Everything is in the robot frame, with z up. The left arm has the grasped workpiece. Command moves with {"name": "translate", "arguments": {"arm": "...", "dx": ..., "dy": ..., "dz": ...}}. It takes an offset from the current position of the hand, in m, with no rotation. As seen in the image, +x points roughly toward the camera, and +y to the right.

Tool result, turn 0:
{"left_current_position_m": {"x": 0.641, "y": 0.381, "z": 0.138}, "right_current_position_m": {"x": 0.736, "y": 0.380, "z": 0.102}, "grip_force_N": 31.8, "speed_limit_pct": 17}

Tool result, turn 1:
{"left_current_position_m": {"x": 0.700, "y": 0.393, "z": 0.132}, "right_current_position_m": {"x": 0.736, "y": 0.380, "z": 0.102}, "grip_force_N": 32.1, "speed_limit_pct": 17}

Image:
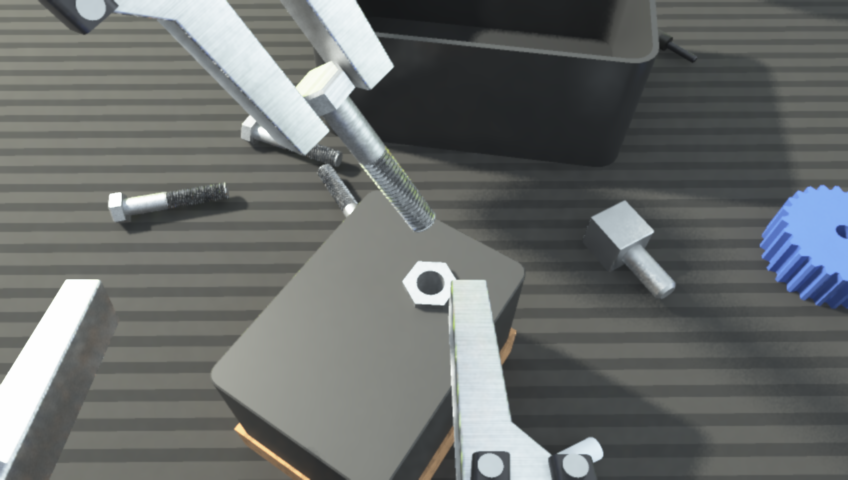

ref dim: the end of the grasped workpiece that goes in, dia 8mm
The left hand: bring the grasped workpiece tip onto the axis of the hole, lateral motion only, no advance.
{"name": "translate", "arguments": {"arm": "left", "dx": 0.003, "dy": 0.002, "dz": 0.000}}
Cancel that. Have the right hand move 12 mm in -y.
{"name": "translate", "arguments": {"arm": "right", "dx": 0.000, "dy": -0.012, "dz": 0.000}}
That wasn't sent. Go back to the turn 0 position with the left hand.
{"name": "translate", "arguments": {"arm": "left", "dx": -0.059, "dy": -0.012, "dz": 0.006}}
